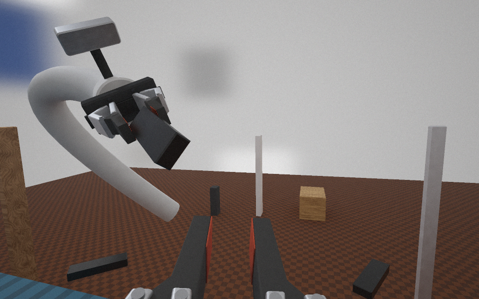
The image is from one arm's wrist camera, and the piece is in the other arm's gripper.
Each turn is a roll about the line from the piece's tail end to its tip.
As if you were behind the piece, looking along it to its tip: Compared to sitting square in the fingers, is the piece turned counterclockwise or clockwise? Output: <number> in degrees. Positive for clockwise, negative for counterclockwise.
31
